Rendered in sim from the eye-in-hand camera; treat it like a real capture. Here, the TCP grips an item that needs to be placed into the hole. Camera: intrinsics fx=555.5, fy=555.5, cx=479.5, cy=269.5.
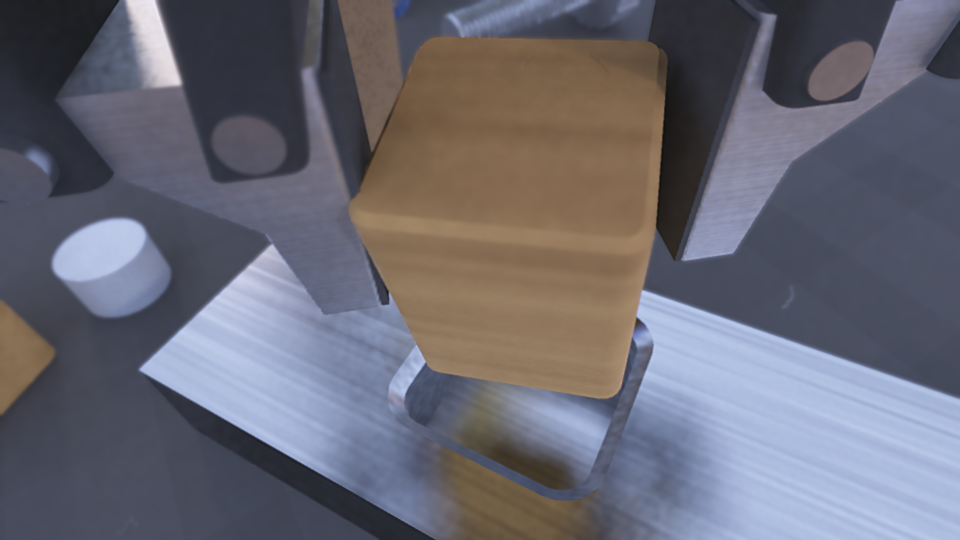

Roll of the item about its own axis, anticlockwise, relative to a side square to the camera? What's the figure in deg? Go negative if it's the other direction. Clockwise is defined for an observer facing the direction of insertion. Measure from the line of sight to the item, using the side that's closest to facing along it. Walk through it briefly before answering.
Across its leading end, its midline runs from (452, 290) to (621, 312)
Square to the camera, that would run from (449, 309) to (620, 292)
So it's rolled about 15° clockwise
Answer: -15

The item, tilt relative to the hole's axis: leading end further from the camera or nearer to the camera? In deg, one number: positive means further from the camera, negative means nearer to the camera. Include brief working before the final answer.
Leading end at (533, 301)
30 mm back along its center line: (516, 128)
If it were straight, that would be at (544, 95)
The difference has a component of 29.5 px nearer to the camera
At about 6.28 px/mm, that's 29.5 / 6.28 = 4.7 mm
Its top leans asin(4.7 / 30) = 9° that way, so its leading end points further from the camera
Answer: 9

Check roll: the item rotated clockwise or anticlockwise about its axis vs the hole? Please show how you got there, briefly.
Across its leading end, its midline runs from (452, 290) to (621, 312)
Matched to the hole, that would run from (459, 273) to (616, 331)
So it's rolled about 14° anticlockwise
Answer: Anticlockwise

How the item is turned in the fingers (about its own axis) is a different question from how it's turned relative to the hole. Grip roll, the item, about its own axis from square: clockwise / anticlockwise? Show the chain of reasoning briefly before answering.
Across its leading end, its midline runs from (452, 290) to (621, 312)
Square in the fingers, that would run from (450, 318) to (617, 283)
So it's rolled about 22° clockwise
Answer: Clockwise

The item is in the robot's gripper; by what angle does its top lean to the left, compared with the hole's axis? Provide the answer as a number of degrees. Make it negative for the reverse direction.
4

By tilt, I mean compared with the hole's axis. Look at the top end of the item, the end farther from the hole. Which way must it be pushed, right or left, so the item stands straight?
Right

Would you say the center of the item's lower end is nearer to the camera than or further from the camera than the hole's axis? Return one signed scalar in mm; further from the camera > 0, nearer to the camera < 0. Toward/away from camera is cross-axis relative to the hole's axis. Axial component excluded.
2.0

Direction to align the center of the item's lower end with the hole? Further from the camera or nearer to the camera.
Nearer
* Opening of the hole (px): (523, 364)
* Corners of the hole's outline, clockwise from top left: (483, 269), (647, 329), (579, 496), (390, 403)
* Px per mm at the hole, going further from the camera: 5.9
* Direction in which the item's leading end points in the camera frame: [0.13, 0.54, 0.83]
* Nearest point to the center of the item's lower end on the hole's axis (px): (525, 312)
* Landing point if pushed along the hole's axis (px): (531, 353)
